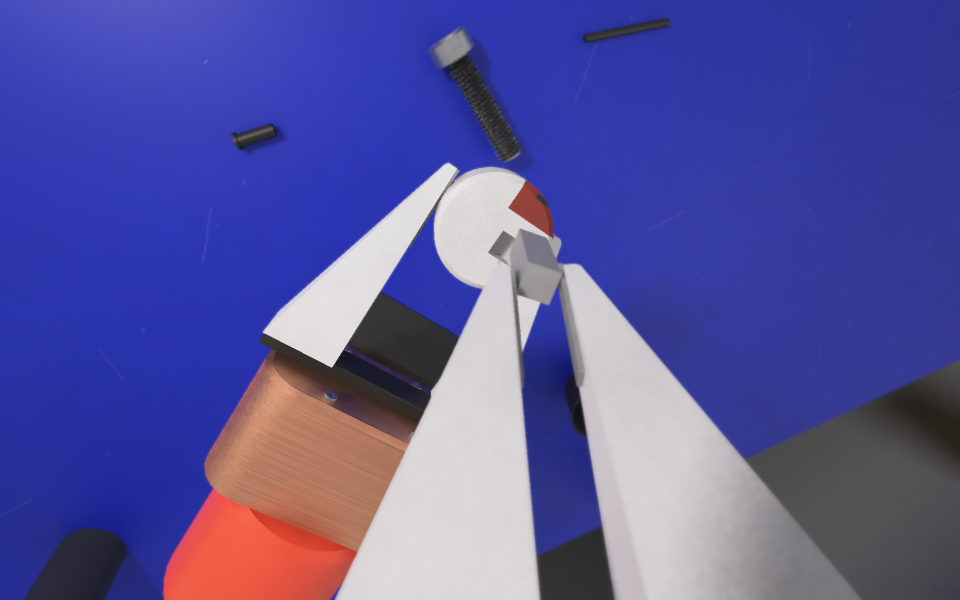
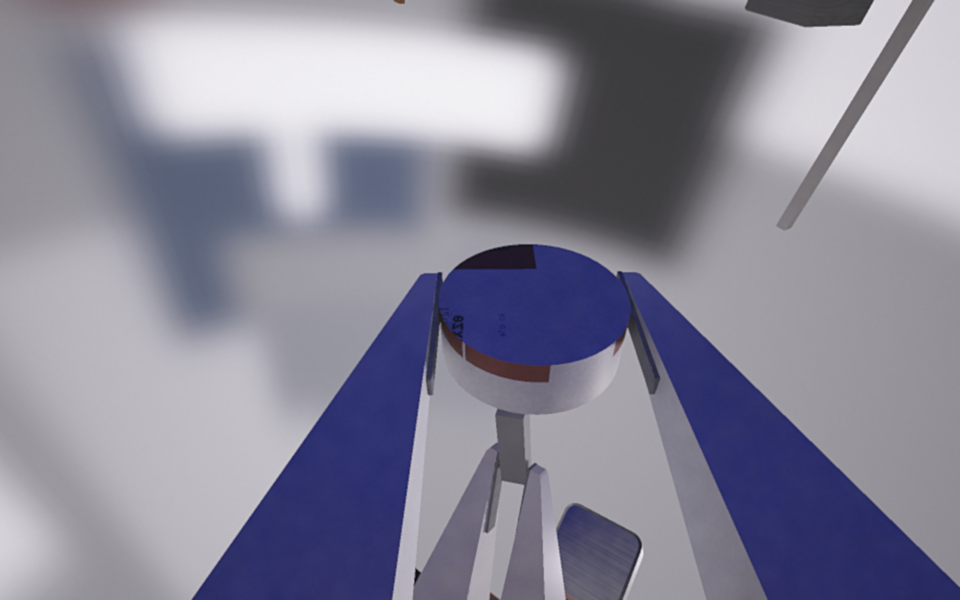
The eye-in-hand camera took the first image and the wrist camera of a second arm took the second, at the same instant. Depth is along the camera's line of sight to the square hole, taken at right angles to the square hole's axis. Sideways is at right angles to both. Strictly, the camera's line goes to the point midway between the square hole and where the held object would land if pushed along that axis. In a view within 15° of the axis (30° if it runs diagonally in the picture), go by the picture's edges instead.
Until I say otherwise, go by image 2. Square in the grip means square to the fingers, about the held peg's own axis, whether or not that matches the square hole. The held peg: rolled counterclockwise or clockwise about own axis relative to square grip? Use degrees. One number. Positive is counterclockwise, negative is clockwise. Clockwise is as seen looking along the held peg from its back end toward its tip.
-21

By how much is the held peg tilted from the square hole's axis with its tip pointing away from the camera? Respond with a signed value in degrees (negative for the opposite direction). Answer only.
4

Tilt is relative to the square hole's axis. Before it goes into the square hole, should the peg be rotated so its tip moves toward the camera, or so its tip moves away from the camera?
It should be rotated so its tip moves toward the camera.

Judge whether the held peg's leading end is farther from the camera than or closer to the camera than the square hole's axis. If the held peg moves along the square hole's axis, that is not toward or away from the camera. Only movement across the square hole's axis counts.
farther

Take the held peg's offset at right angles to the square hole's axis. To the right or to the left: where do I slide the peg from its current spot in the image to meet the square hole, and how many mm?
To the left, 2.7 mm

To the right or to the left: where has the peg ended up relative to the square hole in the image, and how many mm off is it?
To the right, 2.7 mm

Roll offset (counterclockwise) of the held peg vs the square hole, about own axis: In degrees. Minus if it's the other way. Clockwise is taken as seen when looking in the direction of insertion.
15

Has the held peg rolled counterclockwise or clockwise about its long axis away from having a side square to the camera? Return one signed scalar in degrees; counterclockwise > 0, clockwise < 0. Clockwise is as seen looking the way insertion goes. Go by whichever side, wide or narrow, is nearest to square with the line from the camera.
15
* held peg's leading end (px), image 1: [527, 246]
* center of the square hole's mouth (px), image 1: [506, 248]
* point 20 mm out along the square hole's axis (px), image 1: [515, 266]
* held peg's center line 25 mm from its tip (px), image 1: [536, 276]
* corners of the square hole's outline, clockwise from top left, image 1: [503, 230], [525, 244], [509, 266], [487, 252]
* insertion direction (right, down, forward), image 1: [-0.09, -0.36, 0.93]
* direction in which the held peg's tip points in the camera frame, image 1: [0.01, -0.38, 0.93]
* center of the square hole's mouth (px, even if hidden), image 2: [503, 355]
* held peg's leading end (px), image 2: [512, 406]
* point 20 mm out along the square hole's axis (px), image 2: [501, 410]
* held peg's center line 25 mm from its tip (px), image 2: [515, 462]
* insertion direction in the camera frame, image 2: [-0.01, -0.77, -0.63]
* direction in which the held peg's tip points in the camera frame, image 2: [-0.08, -0.81, -0.57]
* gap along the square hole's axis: 28.6 mm
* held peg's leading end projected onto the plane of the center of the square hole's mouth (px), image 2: [516, 331]
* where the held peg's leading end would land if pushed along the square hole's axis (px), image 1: [512, 223]

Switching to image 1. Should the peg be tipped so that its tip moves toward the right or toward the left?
Its tip should move toward the left.

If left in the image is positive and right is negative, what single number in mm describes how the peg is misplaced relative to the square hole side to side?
-5.9 mm

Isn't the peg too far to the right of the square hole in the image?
Yes
